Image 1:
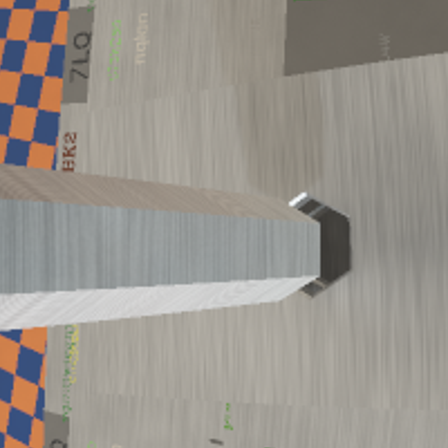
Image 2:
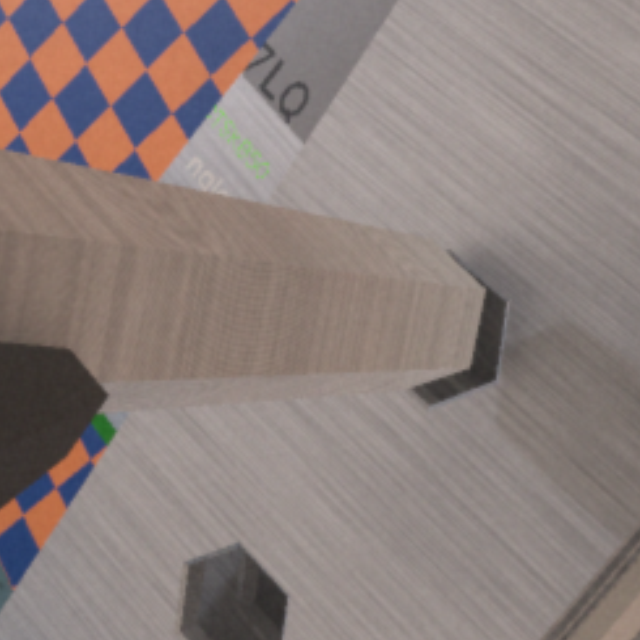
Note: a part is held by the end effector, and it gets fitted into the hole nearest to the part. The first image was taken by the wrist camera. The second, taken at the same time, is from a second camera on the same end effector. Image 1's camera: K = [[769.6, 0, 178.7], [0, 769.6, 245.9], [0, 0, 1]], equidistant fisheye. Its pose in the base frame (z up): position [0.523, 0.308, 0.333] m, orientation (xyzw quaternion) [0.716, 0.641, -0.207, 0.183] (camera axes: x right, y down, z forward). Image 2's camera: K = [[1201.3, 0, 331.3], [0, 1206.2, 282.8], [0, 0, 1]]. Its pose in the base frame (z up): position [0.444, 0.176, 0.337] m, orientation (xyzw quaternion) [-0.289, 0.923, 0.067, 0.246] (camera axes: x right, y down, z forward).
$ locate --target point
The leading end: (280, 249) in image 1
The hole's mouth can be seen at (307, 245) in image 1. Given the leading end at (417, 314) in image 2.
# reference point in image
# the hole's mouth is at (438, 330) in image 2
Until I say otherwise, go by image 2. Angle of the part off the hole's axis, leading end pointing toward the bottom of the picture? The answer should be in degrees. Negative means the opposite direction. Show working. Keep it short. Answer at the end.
Leading end at (417, 314)
50 mm back along its center line: (265, 305)
If it were straight, that would be at (255, 316)
The difference has a component of 10.8 px toward the top of the picture
At about 7.61 px/mm, that's 10.8 / 7.61 = 1.4 mm
Its tail end leans asin(1.4 / 50) = 2° that way, so its leading end points toward the bottom of the picture
Answer: 2

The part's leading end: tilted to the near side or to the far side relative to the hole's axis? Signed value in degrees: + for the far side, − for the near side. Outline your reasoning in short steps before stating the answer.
Leading end at (417, 314)
50 mm back along its center line: (265, 305)
If it were straight, that would be at (255, 316)
The difference has a component of 10.4 px to the near side
At about 6.38 px/mm, that's 10.4 / 6.38 = 1.6 mm
Its tail end leans asin(1.6 / 50) = 2° that way, so its leading end points to the far side
Answer: 2

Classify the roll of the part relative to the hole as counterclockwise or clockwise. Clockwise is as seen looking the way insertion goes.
clockwise

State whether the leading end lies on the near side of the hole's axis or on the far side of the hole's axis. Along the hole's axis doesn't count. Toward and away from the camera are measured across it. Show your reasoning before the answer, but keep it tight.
Image 2: leading end at (417, 314), hole at (438, 330)
Image 1: leading end at (280, 249), hole at (307, 245)
Let g be the gap along the axis, d the offset away from image 2's camera, and s the offset downward in image 2
s ≈ -2.8 mm
In image 2 it looks 3.3 mm out along the axis: 0.41 g + 0.91 d + 0.01 s = 3.3
In image 1 it looks 6.8 mm out along the axis: 0.38 g - 0.64 d - 0.67 s = 6.8
Solving: g = 10.9 mm, d = -1.2 mm
Answer: near side
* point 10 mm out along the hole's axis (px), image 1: (292, 245)
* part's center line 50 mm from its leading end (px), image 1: (167, 248)
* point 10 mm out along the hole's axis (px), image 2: (413, 331)
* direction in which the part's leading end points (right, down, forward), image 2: [0.46, 0.05, 0.88]
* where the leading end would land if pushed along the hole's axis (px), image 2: (444, 314)
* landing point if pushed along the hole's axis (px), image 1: (297, 249)

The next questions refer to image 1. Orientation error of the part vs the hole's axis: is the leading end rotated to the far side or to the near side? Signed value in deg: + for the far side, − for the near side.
-2

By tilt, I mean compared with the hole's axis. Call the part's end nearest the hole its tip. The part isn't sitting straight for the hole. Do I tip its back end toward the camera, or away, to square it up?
Toward
